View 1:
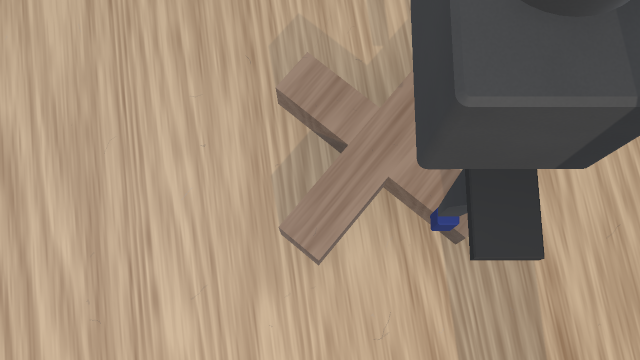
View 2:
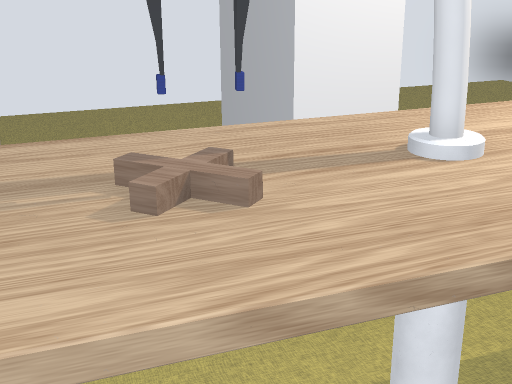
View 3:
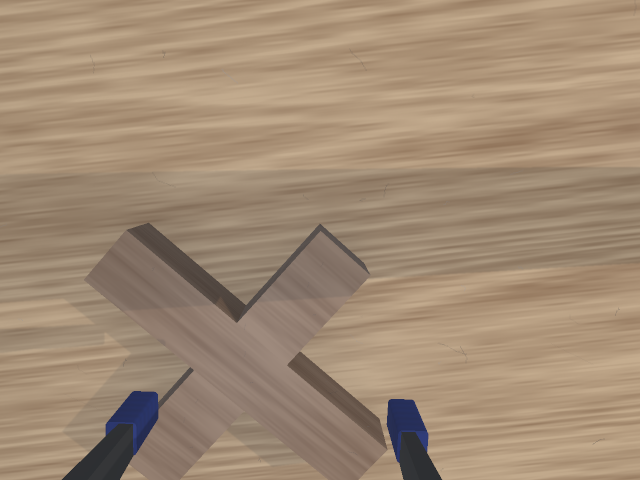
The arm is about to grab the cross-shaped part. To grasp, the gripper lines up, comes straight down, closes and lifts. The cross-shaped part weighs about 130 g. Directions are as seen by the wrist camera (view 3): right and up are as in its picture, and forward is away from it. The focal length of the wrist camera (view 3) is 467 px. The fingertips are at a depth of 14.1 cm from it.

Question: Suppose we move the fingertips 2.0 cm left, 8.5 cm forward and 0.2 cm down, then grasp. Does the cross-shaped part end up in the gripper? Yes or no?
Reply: Yes

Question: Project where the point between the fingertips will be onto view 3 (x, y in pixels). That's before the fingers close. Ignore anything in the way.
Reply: (250, 350)
